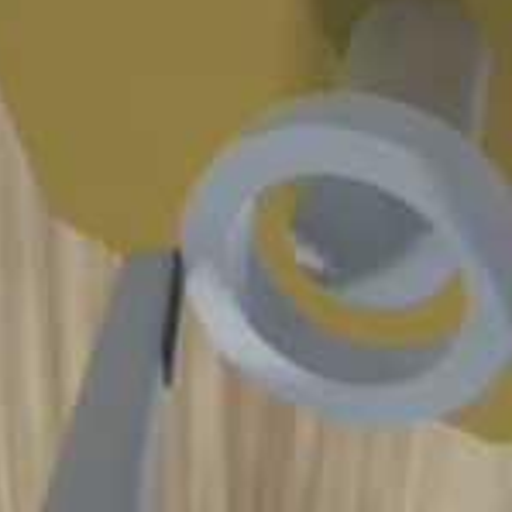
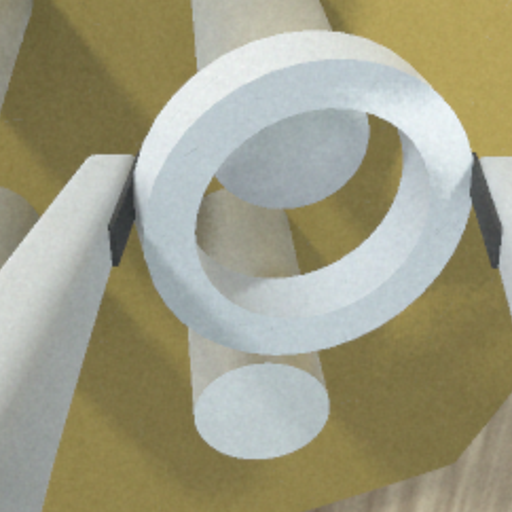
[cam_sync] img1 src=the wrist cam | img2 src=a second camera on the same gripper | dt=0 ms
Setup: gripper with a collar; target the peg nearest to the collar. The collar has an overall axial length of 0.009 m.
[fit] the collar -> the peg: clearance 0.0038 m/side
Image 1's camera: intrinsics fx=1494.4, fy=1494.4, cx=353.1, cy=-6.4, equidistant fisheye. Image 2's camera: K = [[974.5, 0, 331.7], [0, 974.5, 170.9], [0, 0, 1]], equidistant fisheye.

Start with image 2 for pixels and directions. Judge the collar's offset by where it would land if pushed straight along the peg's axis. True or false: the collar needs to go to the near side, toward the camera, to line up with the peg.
True
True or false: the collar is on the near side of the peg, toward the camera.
False
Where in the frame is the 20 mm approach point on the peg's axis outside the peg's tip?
[309, 226]
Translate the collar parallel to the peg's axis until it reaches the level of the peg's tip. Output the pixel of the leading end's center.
[288, 157]
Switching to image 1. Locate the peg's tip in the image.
[374, 236]
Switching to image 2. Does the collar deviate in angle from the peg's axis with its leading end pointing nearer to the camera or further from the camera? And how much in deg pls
nearer, 1.9°
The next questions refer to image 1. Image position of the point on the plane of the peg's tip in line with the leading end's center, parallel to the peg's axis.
[373, 217]
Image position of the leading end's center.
[366, 245]
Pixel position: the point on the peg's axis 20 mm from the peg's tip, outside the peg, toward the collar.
[349, 334]
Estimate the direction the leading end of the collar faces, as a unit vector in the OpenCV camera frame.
[0.31, -0.39, 0.87]
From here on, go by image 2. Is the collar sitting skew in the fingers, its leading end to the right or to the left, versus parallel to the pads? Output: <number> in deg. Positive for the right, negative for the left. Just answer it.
-18.0
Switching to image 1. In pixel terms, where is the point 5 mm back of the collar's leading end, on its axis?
[352, 267]
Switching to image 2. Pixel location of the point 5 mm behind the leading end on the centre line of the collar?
[307, 204]
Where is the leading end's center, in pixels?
[295, 182]
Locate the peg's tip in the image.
[287, 138]
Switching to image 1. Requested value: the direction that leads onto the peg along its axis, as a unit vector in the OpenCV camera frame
[0.15, -0.40, 0.90]
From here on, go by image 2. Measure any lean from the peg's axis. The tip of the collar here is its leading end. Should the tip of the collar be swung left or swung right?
It should be swung right.
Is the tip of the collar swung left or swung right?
It's swung left.
